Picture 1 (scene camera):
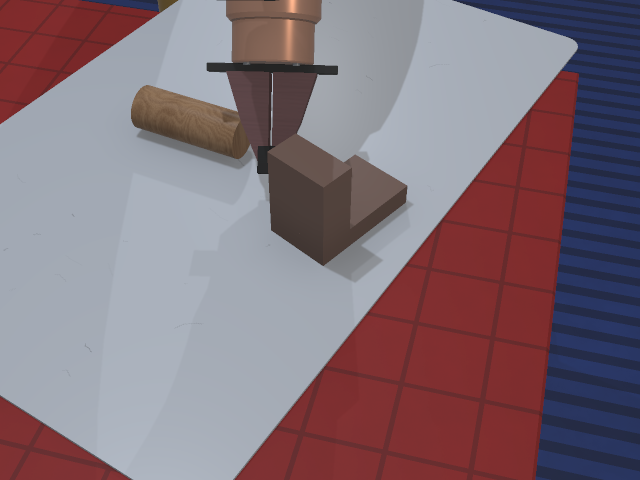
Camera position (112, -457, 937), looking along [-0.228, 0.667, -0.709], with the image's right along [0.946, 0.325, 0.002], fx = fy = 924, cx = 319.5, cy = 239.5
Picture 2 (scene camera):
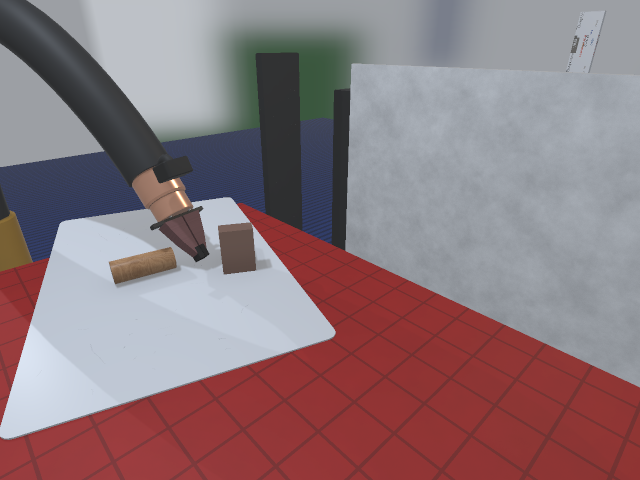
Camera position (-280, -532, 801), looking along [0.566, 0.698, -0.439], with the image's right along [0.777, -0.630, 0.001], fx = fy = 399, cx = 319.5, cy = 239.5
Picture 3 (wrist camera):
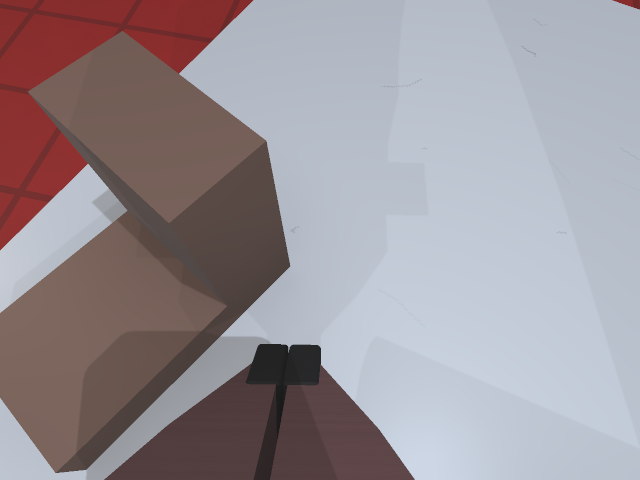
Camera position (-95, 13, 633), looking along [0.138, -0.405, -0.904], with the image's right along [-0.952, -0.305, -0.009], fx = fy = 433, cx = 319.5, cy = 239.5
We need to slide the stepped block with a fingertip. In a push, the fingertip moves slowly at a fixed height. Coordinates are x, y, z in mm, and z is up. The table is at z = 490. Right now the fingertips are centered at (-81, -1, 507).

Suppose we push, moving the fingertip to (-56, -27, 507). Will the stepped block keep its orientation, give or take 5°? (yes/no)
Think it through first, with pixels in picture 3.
The push goes from (289, 376) to (244, 268).
In picture 3, it goes mostly up.
The center of mass is at (159, 247). Projected to the push's height, it's at (168, 258).
The push's line passes right of the center of mass.
Pushing up, right of the center of mass, turns it counterclockwise.
Answer: no
